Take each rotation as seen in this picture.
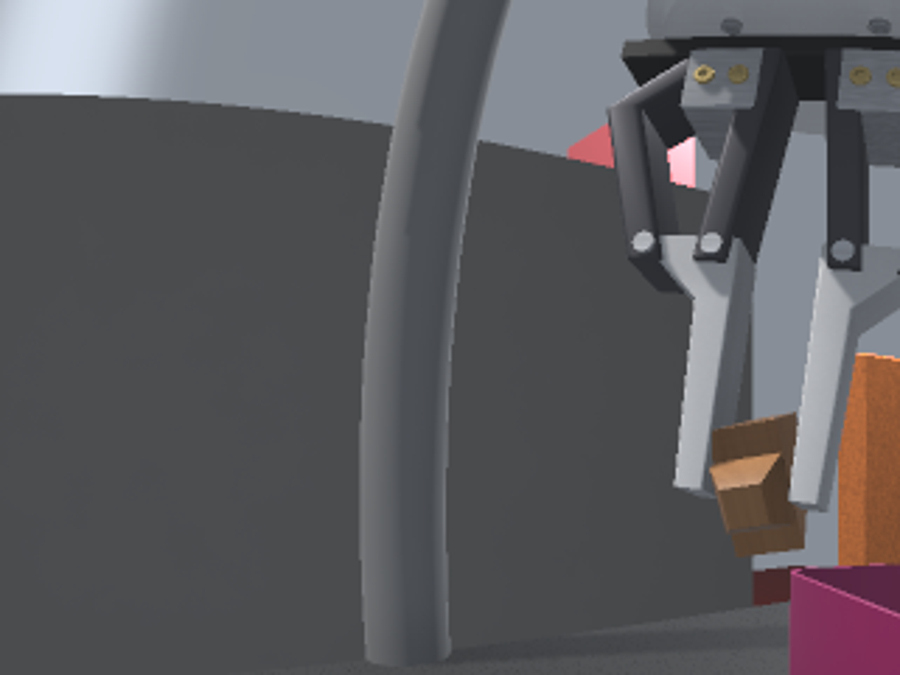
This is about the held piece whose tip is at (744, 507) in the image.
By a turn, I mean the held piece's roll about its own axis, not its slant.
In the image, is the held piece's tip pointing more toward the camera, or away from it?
Toward
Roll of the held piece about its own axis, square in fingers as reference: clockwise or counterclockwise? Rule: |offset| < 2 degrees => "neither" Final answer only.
Counterclockwise
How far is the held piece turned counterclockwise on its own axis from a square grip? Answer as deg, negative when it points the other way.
16
